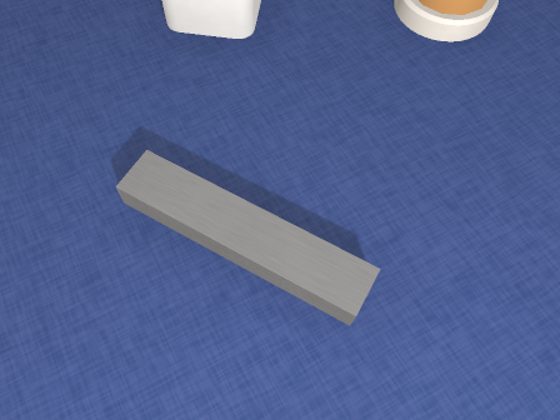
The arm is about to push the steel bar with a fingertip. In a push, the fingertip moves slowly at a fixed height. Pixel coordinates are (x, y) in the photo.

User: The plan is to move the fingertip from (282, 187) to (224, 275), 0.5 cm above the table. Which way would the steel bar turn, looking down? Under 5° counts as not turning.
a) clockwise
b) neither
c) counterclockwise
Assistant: a
